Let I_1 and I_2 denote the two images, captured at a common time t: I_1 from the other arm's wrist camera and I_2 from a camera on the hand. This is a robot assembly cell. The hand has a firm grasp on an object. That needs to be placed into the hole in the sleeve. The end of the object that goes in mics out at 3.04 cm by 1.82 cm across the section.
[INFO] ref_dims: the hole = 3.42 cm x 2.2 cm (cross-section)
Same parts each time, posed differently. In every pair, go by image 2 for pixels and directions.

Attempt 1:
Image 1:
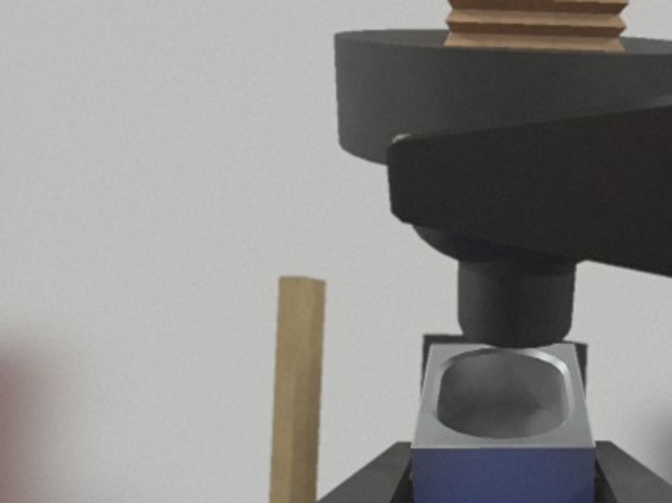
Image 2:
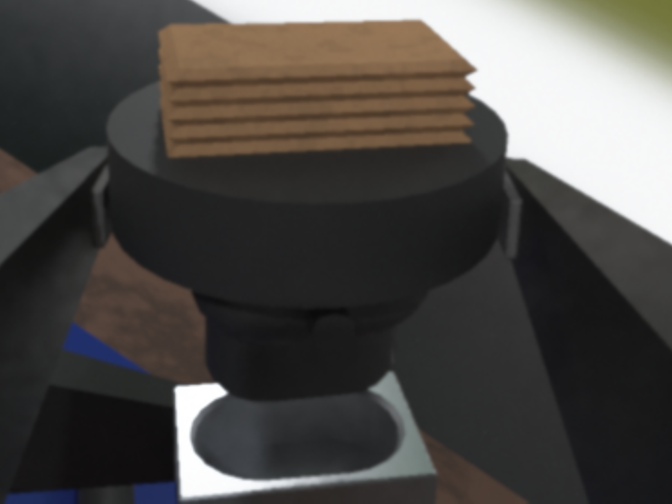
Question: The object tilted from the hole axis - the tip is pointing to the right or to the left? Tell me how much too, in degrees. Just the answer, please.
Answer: 0°
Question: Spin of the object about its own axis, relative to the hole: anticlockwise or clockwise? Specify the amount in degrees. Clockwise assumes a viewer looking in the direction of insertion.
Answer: Anticlockwise, 2°
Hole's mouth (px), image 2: [297, 427]
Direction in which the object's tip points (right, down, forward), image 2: [-0.03, 0.95, 0.32]
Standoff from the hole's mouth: 13.4 mm

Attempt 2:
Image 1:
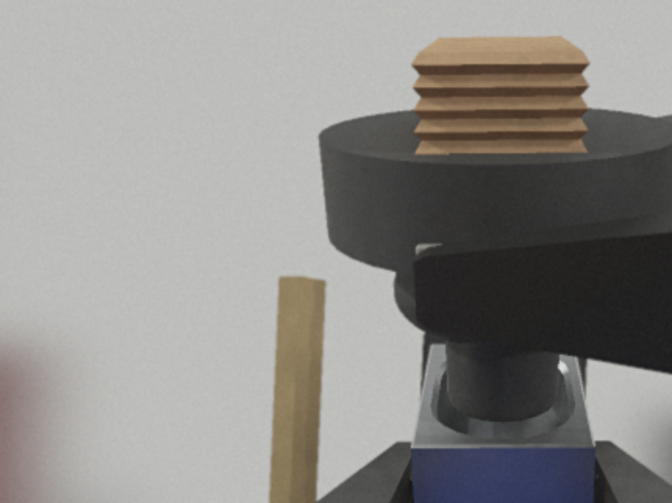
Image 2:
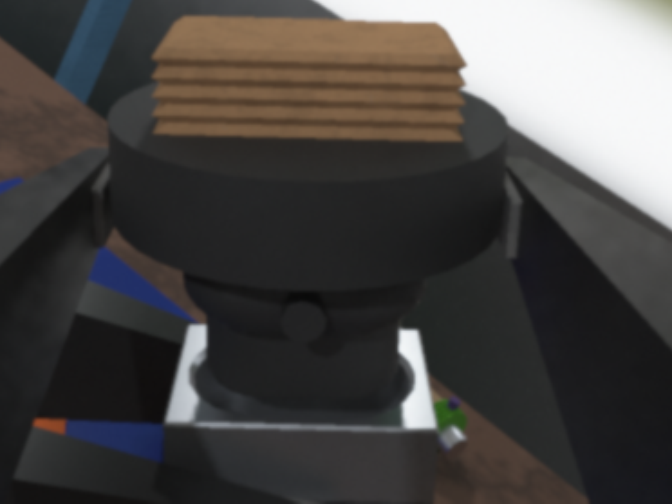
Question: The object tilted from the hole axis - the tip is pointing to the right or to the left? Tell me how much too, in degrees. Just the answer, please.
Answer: 0°
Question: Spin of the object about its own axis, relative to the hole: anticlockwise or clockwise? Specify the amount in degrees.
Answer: 0°
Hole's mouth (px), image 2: [302, 372]
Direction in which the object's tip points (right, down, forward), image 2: [-0.02, 0.96, 0.26]
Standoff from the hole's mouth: 1.0 mm

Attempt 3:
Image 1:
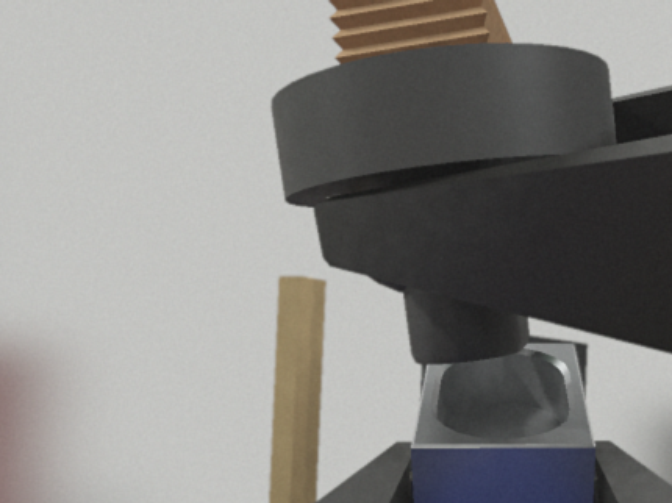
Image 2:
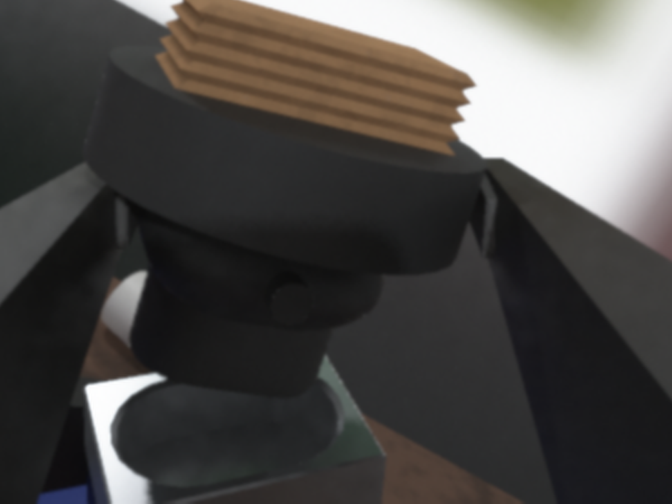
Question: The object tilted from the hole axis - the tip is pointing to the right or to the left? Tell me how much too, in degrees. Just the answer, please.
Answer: Left, 15°
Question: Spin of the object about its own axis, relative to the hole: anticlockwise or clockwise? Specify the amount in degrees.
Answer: Clockwise, 6°
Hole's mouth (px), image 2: [229, 418]
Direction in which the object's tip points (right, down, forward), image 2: [-0.29, 0.95, 0.13]
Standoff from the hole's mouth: 6.7 mm
